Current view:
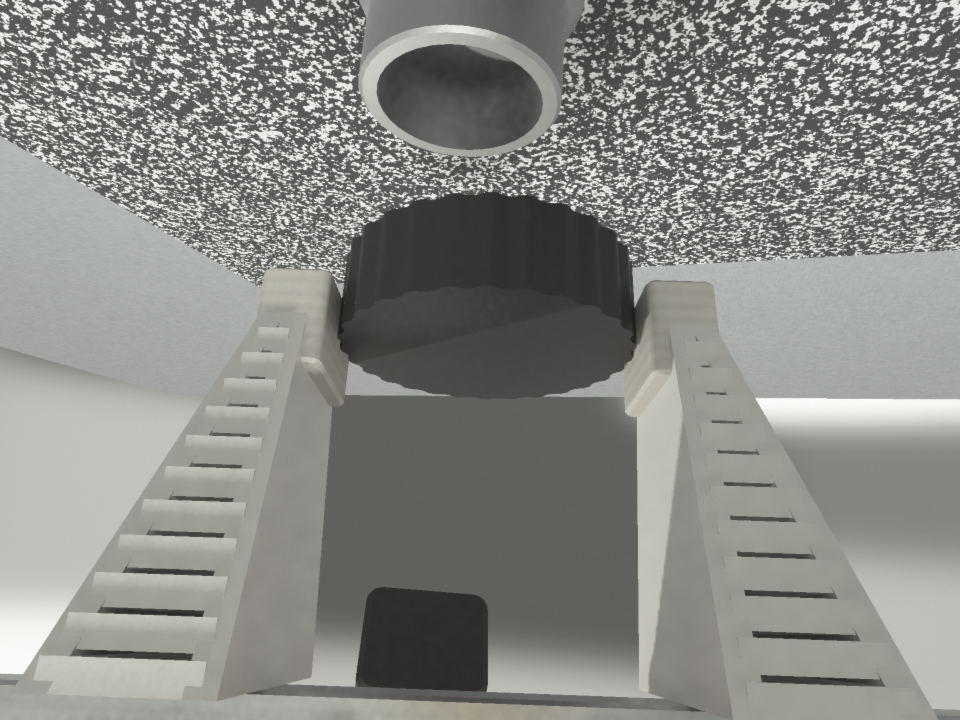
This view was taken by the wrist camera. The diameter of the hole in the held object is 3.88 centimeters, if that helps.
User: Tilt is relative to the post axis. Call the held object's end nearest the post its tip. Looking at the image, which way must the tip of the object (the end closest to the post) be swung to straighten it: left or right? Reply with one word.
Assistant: right

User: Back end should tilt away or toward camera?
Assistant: away

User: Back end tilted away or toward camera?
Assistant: toward

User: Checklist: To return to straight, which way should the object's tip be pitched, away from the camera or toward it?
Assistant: The tip should be pitched 7° toward the camera.

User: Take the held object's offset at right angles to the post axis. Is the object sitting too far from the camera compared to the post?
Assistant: No

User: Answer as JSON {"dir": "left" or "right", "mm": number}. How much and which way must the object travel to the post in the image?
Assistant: {"dir": "left", "mm": 7}

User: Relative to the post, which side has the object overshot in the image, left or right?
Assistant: Right

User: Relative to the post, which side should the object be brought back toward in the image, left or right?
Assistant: Left
